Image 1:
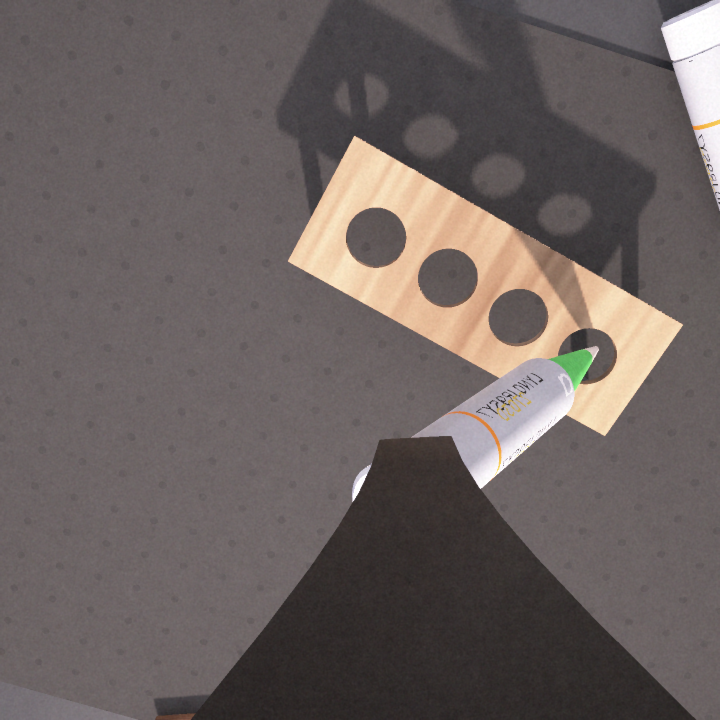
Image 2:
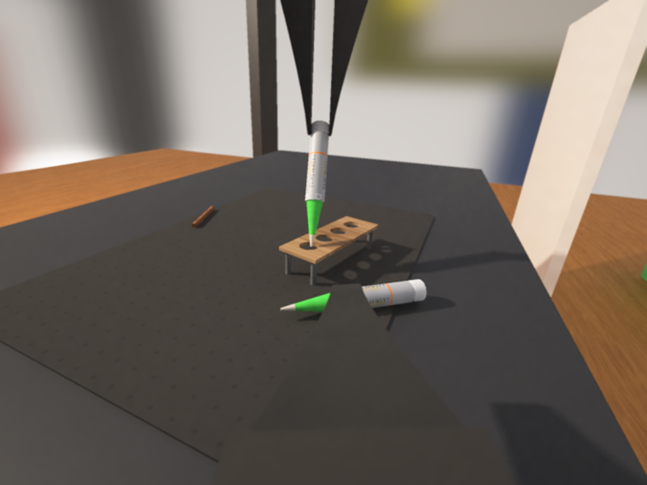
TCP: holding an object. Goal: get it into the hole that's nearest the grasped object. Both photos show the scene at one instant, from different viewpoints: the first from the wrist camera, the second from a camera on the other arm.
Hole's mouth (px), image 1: (587, 356)
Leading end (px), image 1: (596, 348)
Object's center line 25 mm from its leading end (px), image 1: (562, 374)
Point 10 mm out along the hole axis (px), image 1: (595, 367)
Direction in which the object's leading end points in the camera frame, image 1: [0.57, -0.27, 0.78]
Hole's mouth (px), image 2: (308, 245)
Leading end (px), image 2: (311, 246)
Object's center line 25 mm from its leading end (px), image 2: (313, 217)
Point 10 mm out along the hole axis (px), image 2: (309, 234)
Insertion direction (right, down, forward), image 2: [-0.04, 0.91, 0.40]
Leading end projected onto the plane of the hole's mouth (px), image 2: (311, 247)
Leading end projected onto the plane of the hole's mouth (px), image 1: (595, 348)
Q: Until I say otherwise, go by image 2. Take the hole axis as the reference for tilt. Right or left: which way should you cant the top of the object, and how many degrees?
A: Left, 3 degrees
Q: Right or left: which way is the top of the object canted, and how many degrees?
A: Right, 3 degrees
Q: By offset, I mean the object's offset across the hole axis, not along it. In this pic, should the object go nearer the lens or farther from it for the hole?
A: Farther
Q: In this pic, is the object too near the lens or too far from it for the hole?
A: Too near
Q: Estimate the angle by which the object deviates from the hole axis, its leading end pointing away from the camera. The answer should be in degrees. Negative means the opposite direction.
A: -32
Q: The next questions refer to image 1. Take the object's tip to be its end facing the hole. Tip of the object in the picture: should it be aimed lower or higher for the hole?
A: lower
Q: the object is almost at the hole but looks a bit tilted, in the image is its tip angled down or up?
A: its tip is angled up.
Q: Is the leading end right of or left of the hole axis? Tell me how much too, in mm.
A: 2 mm right
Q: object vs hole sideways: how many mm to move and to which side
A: 2 mm, left
